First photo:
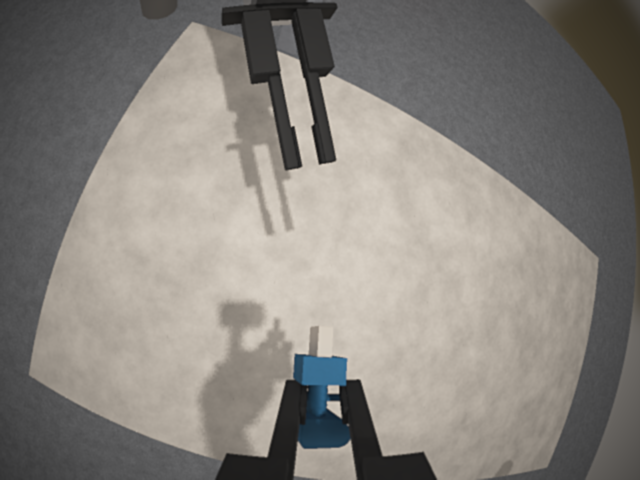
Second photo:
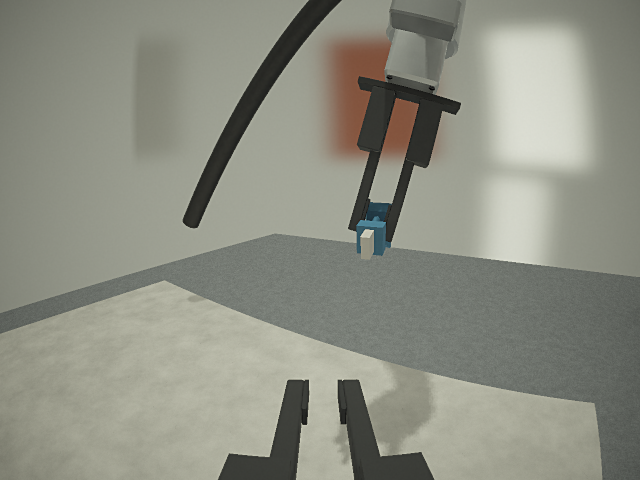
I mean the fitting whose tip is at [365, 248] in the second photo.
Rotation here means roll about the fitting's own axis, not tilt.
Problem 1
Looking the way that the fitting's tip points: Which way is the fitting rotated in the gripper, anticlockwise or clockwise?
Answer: clockwise
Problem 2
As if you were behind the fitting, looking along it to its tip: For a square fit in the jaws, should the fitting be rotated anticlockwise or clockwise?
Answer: anticlockwise
